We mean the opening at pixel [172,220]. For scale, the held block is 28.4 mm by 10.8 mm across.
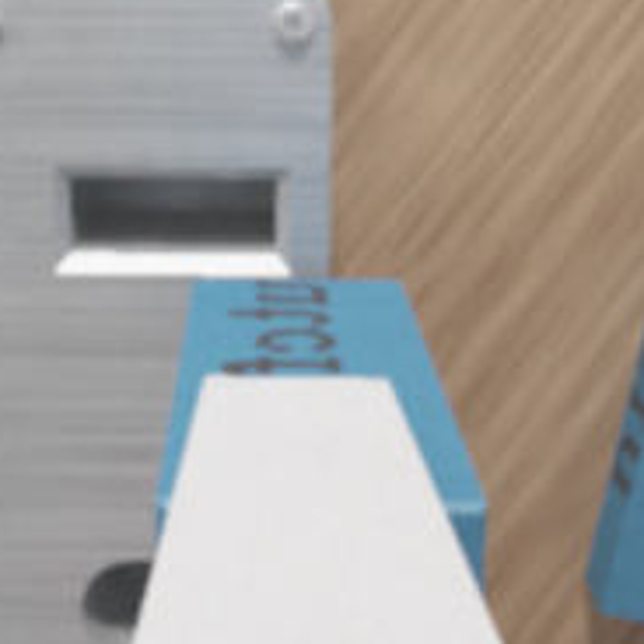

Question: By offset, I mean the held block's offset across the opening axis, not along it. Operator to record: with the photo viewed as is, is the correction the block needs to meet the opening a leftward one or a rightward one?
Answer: Leftward
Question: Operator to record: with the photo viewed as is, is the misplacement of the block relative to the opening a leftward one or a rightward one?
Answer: Rightward
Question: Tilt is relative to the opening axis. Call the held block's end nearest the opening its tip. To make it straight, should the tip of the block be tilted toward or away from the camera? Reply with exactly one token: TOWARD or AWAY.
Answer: TOWARD
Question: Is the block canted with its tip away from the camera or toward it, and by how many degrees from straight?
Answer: Tip away from the camera, 5°
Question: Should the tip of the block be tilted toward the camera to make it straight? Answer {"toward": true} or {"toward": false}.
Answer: {"toward": true}
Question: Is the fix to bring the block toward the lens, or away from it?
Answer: Toward the lens, 11.8 mm.
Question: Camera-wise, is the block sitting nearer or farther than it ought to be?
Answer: farther
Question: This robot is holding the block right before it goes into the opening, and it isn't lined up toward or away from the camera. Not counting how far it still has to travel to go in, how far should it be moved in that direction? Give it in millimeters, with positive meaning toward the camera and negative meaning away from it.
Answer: +11.8 mm
